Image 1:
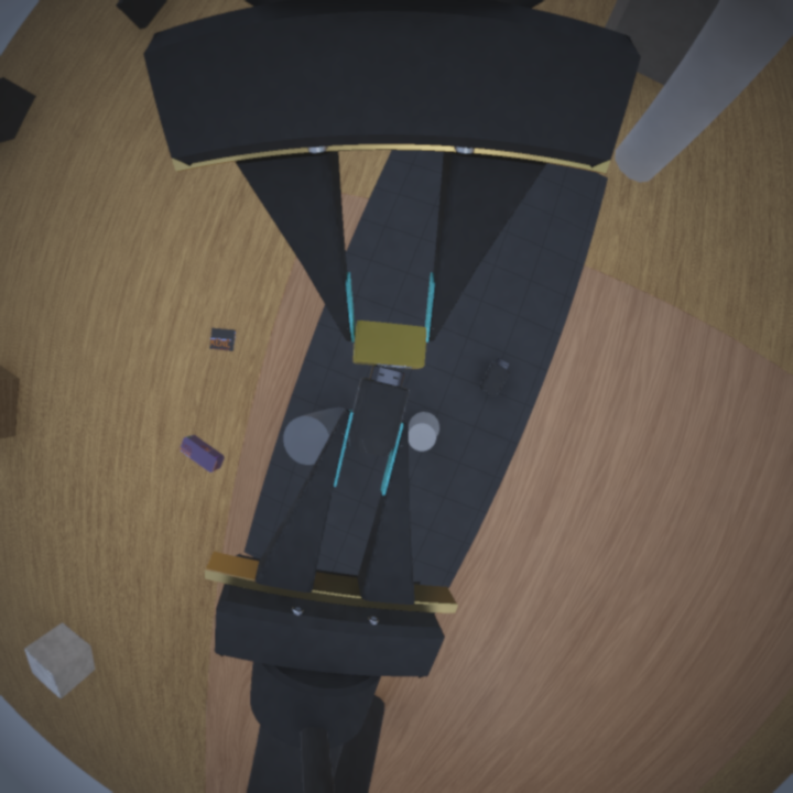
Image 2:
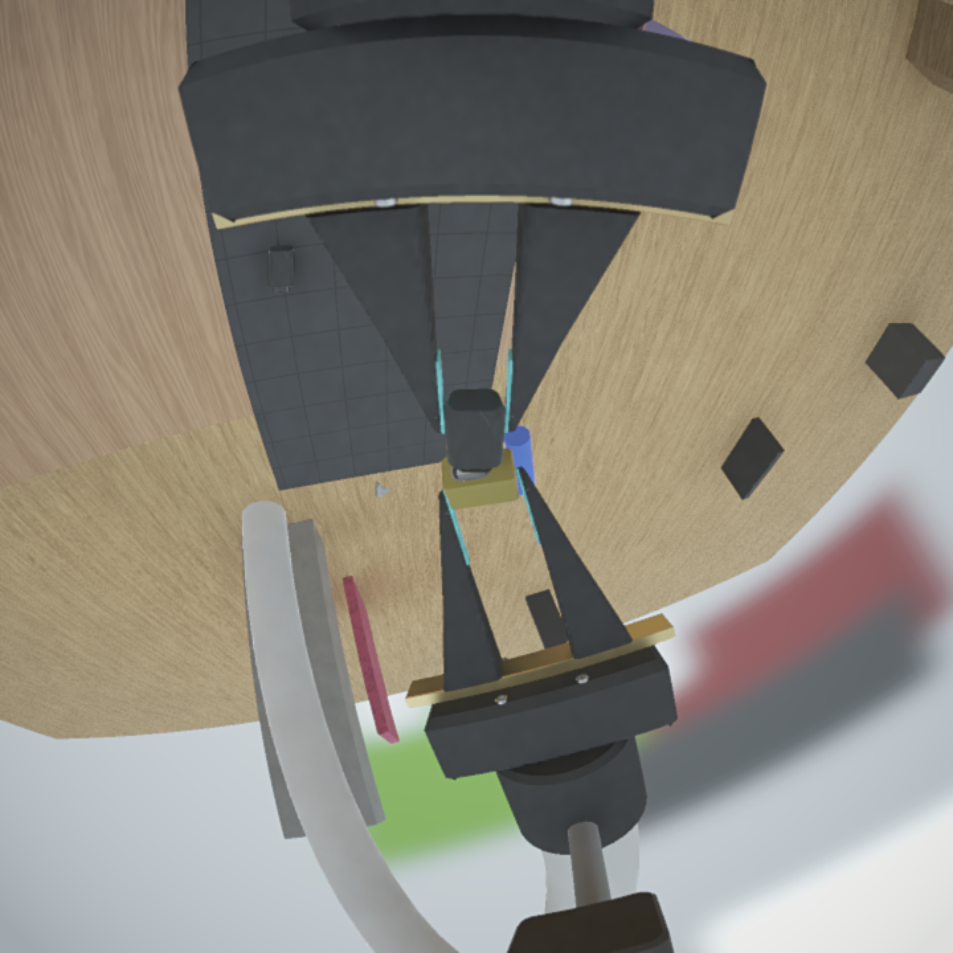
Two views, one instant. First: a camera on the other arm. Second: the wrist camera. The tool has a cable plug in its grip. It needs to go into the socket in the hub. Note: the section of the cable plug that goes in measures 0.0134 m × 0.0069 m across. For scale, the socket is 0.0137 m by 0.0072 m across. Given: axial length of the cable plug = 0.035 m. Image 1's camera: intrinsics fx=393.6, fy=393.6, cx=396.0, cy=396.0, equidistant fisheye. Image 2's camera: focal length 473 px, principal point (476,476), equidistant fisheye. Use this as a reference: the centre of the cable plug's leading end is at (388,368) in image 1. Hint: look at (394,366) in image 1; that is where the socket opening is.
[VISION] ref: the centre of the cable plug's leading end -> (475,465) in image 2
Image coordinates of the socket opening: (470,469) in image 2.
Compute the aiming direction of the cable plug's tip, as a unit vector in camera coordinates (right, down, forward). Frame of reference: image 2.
[0.00, 0.59, 0.81]
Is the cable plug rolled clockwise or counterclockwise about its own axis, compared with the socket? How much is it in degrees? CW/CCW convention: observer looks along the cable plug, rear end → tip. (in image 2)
4° clockwise
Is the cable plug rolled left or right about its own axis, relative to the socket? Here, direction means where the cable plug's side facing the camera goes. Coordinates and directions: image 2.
Left
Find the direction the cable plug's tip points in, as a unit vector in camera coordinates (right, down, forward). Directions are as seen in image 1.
[0.24, -0.97, -0.09]
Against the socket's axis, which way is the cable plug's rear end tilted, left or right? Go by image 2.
Right
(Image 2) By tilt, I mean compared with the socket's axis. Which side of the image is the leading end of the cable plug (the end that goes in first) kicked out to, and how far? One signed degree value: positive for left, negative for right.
10°
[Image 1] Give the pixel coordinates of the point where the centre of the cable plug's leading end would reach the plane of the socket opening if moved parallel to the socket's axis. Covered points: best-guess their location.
(389,365)
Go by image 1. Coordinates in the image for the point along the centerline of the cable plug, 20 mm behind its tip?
(377,416)
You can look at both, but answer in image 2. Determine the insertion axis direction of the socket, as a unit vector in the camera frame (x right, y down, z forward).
[0.15, 0.49, 0.86]
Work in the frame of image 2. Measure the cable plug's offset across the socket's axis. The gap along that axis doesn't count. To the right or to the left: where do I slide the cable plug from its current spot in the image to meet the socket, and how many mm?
To the left, 2.1 mm
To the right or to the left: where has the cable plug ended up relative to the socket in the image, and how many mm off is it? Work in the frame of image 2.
To the right, 2.1 mm
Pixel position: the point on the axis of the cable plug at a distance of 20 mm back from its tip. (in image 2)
(474,430)
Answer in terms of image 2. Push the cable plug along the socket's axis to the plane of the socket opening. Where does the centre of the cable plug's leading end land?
(475,467)
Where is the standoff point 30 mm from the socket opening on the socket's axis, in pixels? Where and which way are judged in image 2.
(456,423)
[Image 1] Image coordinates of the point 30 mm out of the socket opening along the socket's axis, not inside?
(388,439)
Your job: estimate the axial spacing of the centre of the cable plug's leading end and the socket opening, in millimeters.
1.2
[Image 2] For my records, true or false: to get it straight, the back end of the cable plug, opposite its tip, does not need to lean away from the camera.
True
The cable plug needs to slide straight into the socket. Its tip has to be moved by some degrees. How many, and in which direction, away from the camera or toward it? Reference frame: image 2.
4 degrees, away from the camera.
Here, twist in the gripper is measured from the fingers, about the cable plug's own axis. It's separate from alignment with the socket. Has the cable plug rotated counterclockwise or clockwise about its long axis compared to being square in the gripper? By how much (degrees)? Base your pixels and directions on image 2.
0°
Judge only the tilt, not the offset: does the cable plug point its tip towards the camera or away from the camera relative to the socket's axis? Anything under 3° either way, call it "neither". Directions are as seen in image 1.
Towards
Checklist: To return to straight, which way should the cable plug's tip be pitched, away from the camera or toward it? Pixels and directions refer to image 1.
The tip should be pitched 5° away from the camera.
